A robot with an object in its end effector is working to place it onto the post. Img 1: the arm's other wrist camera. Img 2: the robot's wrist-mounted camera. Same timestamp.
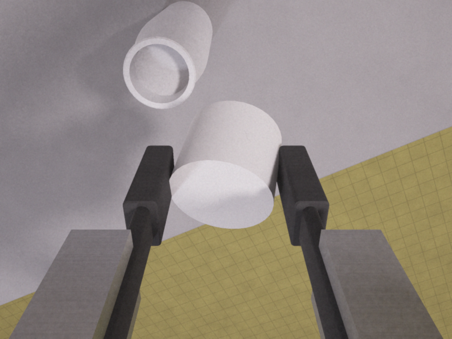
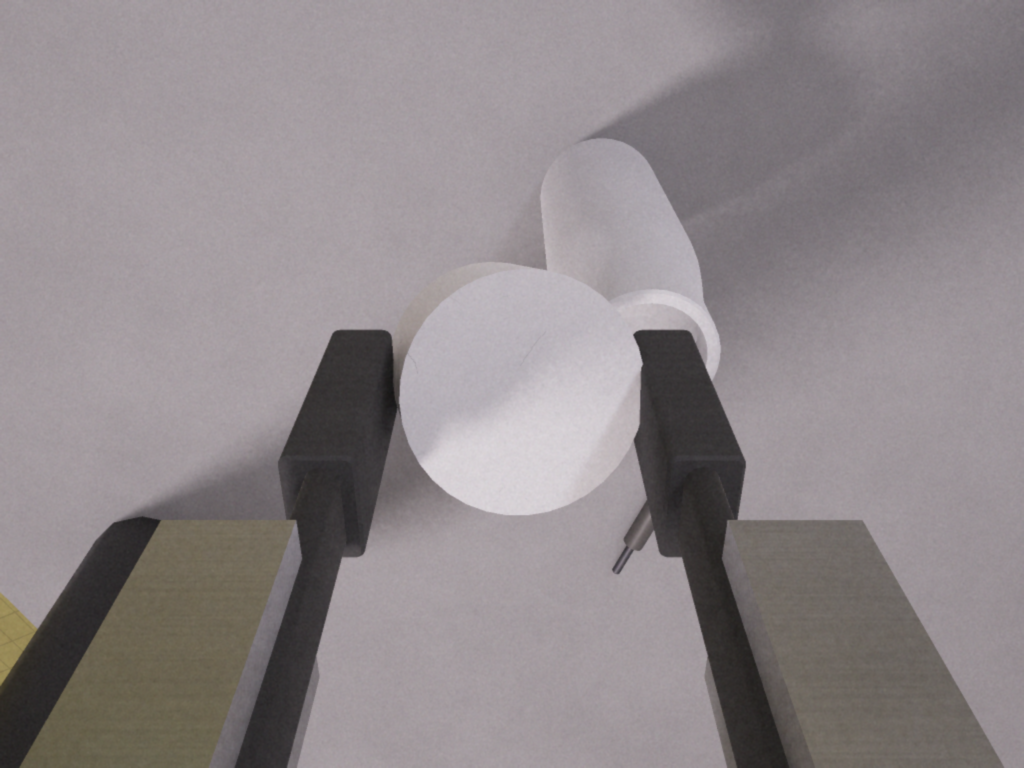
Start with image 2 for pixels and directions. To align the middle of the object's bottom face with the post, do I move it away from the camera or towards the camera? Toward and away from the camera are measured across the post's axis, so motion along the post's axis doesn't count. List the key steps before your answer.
Image 2: leading end at (491, 364), post at (646, 358)
Image 1: leading end at (235, 137), post at (159, 74)
Let g be the gap along the axis, d the offset away from image 2's camera, and s the offset to the right in image 2
s ≈ -32.2 mm
In image 2 it looks -7.3 mm out along the axis: 0.48 g + 0.87 d + 0.14 s = -7.3
In image 1 it looks 5.3 mm out along the axis: 0.3 g - 0.7 d + 0.65 s = 5.3
Solving: g = 35.0 mm, d = -22.5 mm
Final answer: away
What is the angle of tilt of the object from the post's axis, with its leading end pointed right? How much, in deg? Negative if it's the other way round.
-14
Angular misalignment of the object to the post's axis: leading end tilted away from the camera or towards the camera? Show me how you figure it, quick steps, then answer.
Leading end at (491, 364)
30 mm back along its center line: (522, 392)
If it were straight, that would be at (487, 452)
The difference has a component of 47.0 px towards the camera
At about 5.48 px/mm, that's 47.0 / 5.48 = 8.6 mm
Its tail end leans asin(8.6 / 30) = 17° that way, so its leading end points away from the camera
Final answer: away
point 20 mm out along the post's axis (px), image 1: (152, 87)
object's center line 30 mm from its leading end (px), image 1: (221, 193)
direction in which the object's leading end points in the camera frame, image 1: [0.19, -0.73, 0.66]
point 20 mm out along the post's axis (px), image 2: (659, 401)
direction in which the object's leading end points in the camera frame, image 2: [-0.19, -0.17, 0.97]
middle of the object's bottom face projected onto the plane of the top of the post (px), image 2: (494, 291)
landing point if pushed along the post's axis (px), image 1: (233, 108)
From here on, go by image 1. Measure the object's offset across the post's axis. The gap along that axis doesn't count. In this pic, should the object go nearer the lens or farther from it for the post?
Nearer
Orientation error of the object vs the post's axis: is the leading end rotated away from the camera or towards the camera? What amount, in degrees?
towards, 21°
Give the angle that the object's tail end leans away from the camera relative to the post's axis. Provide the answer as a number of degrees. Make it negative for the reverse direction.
+21
